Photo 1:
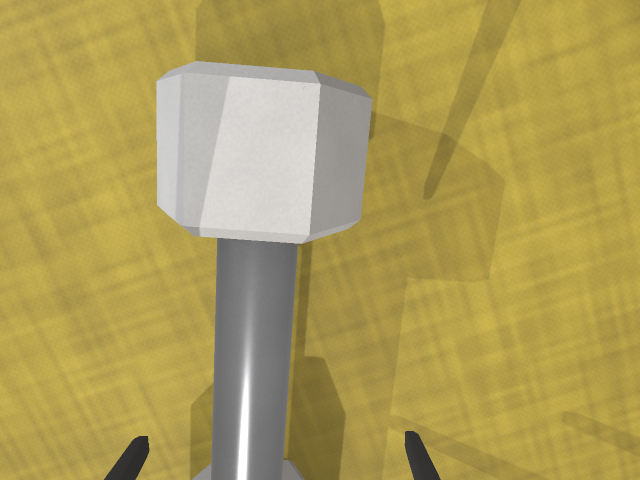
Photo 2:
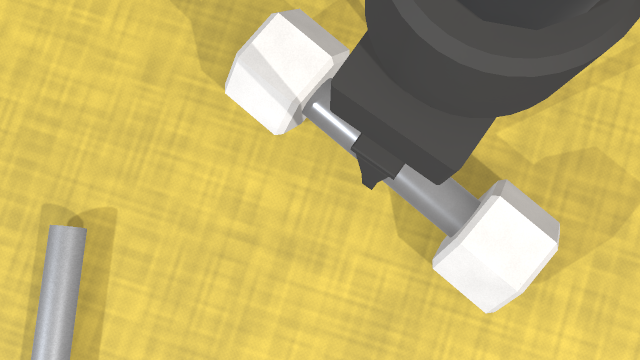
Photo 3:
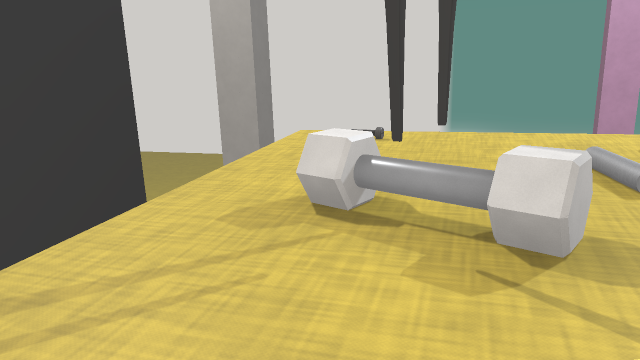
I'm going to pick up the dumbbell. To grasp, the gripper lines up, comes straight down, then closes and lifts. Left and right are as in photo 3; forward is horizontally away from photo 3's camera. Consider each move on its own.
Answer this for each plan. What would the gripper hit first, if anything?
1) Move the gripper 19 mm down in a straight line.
Nothing
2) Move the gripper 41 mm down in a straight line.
Nothing
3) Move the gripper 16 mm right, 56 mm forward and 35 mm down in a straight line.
The dumbbell
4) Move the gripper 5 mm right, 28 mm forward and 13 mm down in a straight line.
Nothing
